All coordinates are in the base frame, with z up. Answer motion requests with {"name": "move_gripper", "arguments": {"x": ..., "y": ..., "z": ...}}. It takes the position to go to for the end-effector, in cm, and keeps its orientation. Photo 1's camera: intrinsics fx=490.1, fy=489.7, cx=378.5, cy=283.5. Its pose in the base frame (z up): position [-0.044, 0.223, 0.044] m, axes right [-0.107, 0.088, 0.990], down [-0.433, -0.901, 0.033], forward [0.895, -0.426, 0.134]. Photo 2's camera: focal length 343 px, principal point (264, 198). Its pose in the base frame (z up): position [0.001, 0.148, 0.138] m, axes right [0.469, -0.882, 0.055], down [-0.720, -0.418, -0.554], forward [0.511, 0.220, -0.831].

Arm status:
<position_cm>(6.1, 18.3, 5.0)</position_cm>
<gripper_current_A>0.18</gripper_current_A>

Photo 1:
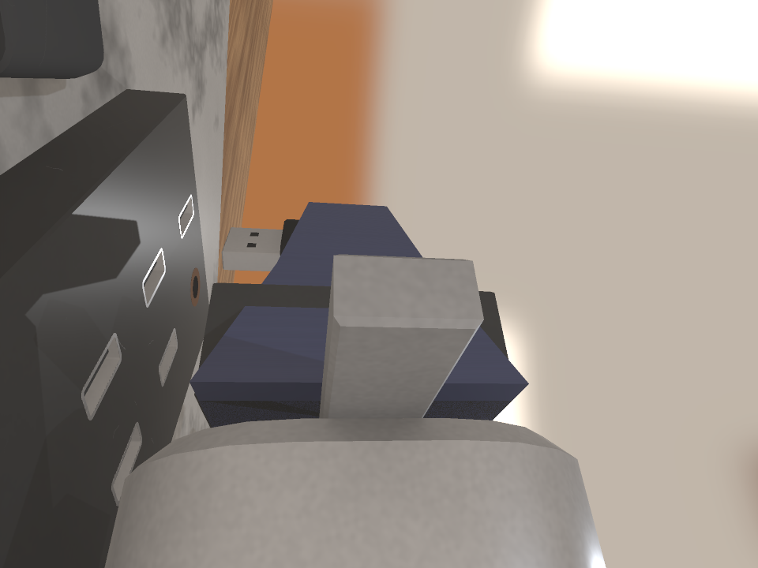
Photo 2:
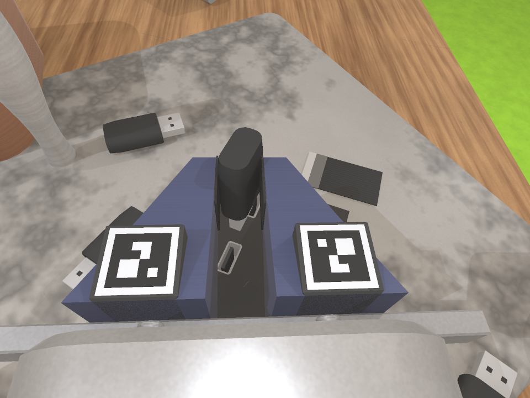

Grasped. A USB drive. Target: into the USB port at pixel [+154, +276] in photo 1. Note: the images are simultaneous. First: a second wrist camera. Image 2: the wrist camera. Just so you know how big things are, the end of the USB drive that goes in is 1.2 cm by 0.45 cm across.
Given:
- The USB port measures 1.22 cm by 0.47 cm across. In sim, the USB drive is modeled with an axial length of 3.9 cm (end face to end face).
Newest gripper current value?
0.18 A
